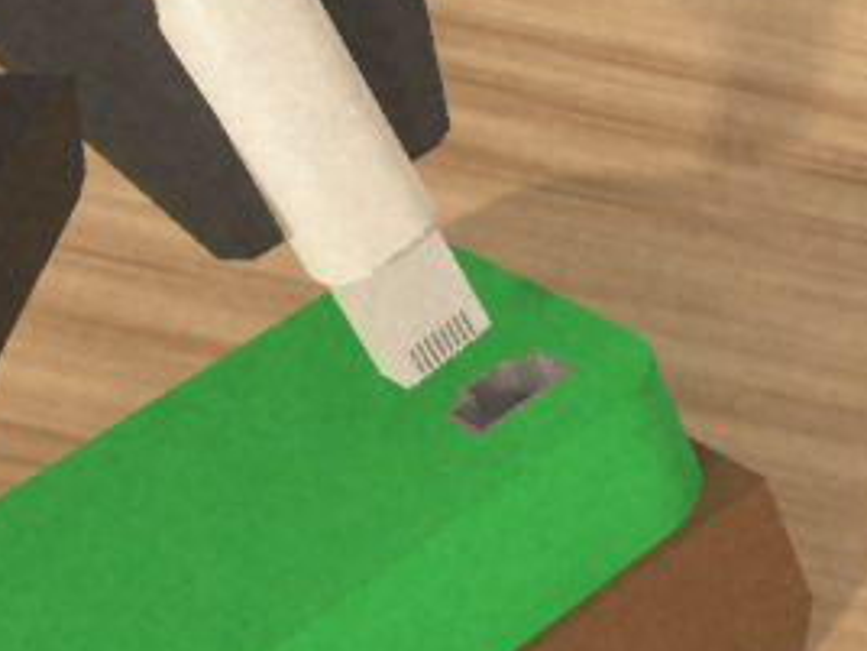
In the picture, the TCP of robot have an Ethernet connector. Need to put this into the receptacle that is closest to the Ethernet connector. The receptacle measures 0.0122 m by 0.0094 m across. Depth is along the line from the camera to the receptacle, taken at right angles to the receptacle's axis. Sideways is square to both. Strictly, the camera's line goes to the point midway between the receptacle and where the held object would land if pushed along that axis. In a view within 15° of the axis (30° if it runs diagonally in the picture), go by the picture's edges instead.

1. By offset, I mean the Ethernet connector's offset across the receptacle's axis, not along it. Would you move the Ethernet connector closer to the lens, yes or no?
No
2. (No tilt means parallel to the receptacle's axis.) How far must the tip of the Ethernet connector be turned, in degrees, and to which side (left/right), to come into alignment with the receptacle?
5 degrees, left
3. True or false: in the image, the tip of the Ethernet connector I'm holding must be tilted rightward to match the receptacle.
False
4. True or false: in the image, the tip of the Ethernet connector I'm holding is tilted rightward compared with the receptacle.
True
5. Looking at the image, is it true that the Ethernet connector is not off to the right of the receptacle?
Yes
